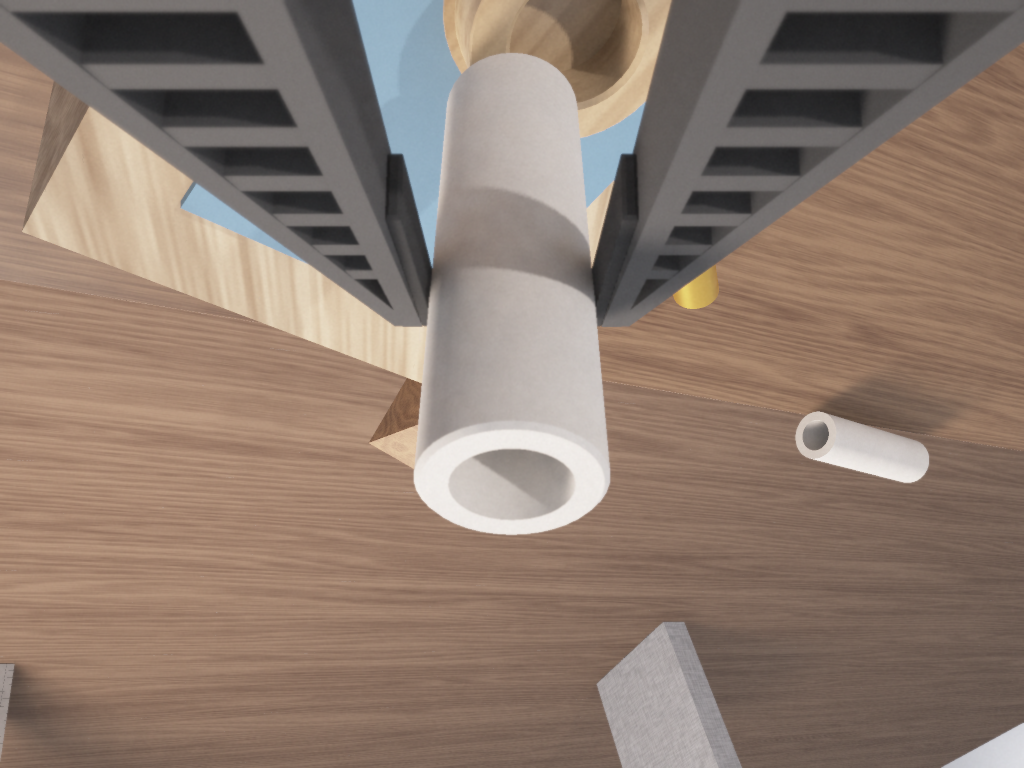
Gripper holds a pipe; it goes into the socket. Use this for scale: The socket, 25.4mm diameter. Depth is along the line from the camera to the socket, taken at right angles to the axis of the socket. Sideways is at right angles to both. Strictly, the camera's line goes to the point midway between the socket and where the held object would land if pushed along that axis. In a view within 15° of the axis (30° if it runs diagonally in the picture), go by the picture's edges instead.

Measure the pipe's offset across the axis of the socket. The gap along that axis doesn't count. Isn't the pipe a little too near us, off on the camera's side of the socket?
No

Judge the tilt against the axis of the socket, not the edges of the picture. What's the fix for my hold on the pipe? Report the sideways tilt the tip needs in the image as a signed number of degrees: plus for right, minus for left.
-12.3°

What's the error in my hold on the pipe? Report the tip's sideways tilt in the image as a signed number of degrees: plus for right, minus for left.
12.3°

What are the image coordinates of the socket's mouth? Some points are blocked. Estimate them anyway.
[578, 44]

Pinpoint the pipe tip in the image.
[512, 114]

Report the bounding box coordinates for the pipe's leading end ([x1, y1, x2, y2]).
[446, 53, 576, 169]

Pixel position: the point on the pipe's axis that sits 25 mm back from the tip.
[512, 196]

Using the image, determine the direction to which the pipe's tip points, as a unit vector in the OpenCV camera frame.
[0.00, -0.76, 0.65]

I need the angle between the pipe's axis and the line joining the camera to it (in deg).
32.0

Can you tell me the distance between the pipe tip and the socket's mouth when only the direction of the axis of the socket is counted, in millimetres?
4

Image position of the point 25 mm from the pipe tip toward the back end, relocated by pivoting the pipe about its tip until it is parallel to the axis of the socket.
[546, 193]

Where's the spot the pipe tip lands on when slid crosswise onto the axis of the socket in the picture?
[585, 56]

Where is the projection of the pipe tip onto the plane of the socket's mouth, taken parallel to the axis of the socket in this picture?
[506, 101]
